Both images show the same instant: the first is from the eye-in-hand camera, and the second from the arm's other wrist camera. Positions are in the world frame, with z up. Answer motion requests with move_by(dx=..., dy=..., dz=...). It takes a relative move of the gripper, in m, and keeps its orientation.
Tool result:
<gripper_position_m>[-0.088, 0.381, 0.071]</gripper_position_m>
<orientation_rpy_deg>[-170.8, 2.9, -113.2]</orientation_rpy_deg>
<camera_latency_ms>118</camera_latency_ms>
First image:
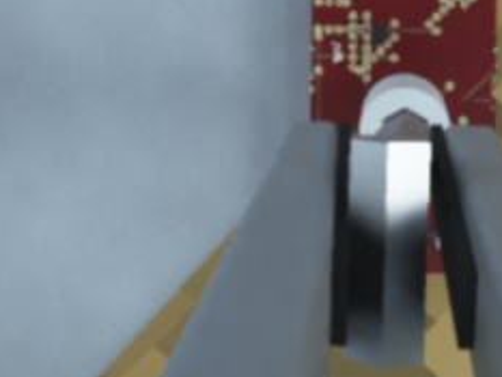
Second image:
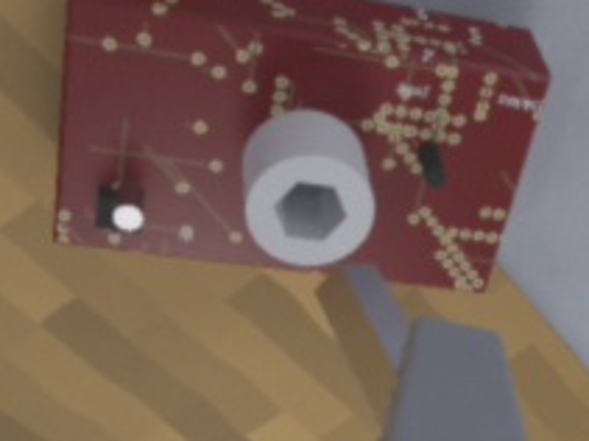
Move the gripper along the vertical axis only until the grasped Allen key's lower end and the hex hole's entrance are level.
move_by(dx=0.000, dy=0.000, dz=-0.017)
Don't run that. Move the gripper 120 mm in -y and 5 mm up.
move_by(dx=0.000, dy=-0.120, dz=0.005)
